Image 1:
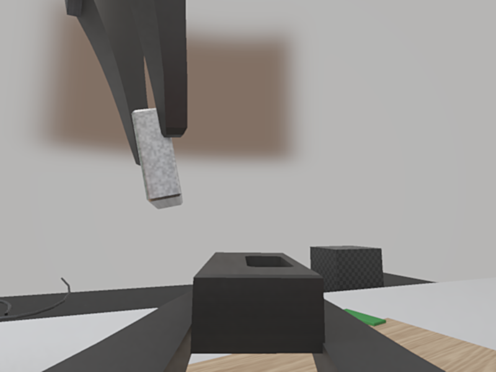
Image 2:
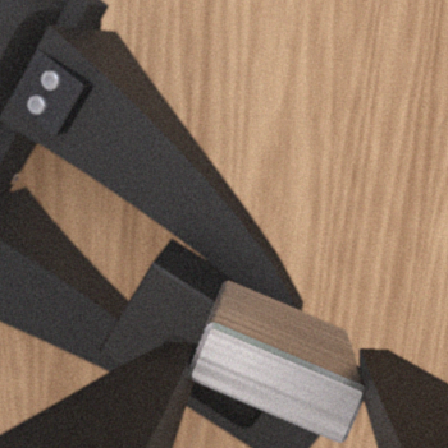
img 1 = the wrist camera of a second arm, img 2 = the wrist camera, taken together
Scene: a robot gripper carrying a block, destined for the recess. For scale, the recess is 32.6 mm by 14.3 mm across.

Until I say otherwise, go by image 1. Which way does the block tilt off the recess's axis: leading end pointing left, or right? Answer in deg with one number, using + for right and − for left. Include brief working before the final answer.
Leading end at (167, 203)
30 mm back along its center line: (153, 125)
If it were straight, that would be at (171, 123)
The difference has a component of 18.3 px left
At about 2.74 px/mm, that's 18.3 / 2.74 = 6.7 mm
Its back end leans asin(6.7 / 30) = 13° that way, so its leading end points right
=> 13

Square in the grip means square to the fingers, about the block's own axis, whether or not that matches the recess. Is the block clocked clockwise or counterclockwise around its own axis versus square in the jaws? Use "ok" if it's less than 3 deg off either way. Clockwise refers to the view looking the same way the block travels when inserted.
Clockwise

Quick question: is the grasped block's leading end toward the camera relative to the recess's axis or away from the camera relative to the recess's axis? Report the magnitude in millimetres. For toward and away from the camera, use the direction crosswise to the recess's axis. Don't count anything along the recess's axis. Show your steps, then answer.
Image 1: leading end at (167, 203), recess at (266, 260)
Image 2: leading end at (277, 326), recess at (210, 381)
Let g be the gap along the axis, d the offset away from image 1's camera, and s the offset to the right in image 1
s ≈ -35.3 mm
In image 1 it looks 19.3 mm out along the axis: 0.99 g + 0.11 d + 0.02 s = 19.3
In image 2 it looks 9.5 mm across the axis (right is positive): 0.99 d - 0.14 s = 9.5
Solving: g = 19.7 mm, d = 4.6 mm
=> Away, 4.6 mm

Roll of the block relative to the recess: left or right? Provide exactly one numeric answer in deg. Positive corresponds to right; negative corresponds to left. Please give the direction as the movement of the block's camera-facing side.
10
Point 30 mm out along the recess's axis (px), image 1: (266, 175)
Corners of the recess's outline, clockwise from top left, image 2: (171, 329), (275, 396), (247, 432), (146, 367)
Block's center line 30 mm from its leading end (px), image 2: (276, 383)
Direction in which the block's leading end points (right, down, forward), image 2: [0.06, -0.05, 1.00]
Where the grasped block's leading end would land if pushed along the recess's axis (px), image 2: (286, 286)
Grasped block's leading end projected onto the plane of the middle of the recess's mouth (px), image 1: (164, 259)

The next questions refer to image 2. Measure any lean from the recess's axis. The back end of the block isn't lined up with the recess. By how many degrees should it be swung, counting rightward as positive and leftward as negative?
-3°

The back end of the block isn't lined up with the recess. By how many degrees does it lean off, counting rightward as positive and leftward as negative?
+3°
